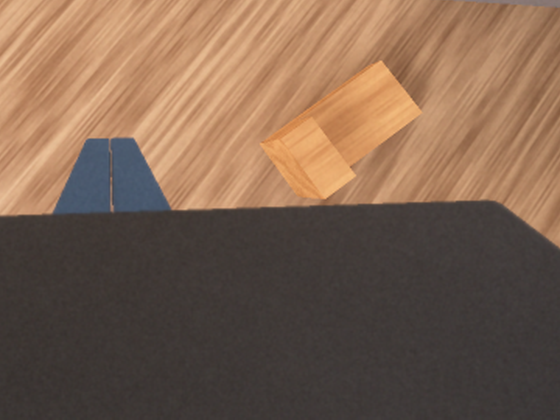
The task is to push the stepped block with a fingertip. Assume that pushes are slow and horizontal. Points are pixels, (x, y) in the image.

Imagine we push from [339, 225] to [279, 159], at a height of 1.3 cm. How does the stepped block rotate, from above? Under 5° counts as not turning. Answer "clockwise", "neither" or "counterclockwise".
clockwise
